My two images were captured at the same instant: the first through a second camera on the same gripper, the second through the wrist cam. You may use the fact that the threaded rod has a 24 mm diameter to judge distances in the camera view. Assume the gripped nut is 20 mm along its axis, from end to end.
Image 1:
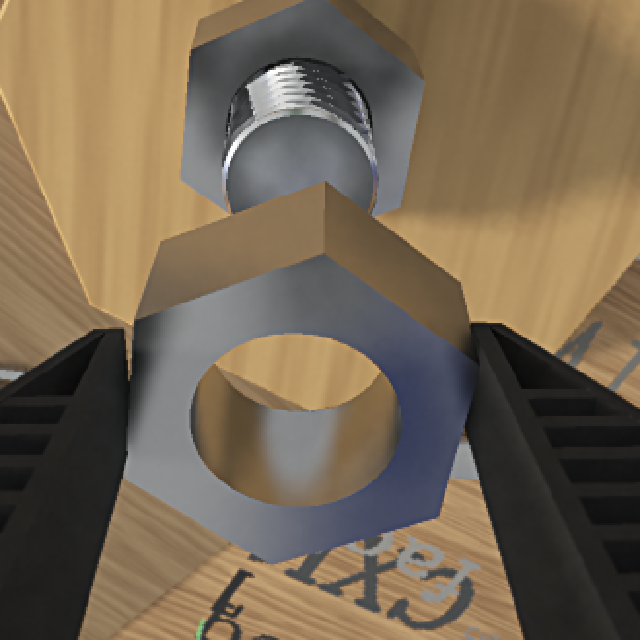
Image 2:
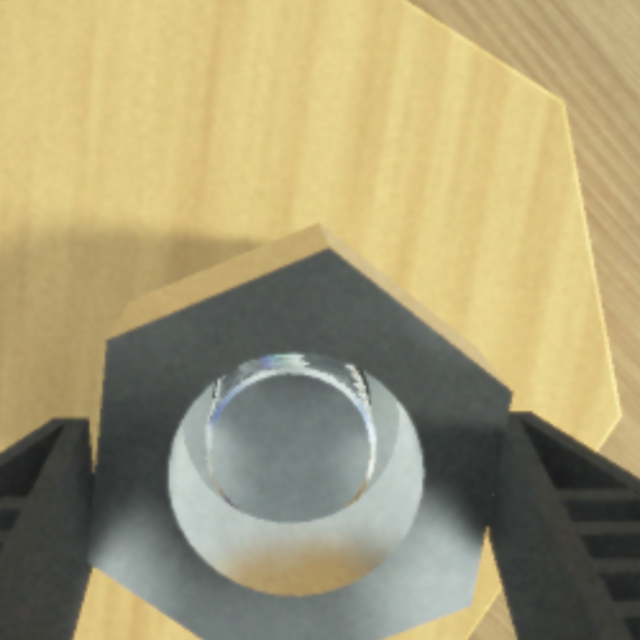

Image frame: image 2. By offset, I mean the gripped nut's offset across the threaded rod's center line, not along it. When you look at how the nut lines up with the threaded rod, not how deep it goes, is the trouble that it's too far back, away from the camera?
No
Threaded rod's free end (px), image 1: [299, 186]
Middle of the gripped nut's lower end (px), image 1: [299, 335]
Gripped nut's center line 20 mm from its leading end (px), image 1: [295, 423]
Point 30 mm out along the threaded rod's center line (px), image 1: [300, 280]
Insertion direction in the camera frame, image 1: [0.00, -0.54, 0.84]
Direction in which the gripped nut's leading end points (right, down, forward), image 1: [0.03, -0.54, 0.84]
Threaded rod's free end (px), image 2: [290, 452]
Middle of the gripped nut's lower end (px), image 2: [290, 420]
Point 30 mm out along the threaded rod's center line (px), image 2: [289, 532]
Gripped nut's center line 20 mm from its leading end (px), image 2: [296, 477]
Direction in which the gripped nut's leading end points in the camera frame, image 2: [-0.02, -0.31, 0.95]
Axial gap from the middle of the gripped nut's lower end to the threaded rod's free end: 24 mm
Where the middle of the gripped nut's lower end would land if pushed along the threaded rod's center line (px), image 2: [291, 371]
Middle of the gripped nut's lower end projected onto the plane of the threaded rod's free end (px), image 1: [299, 255]
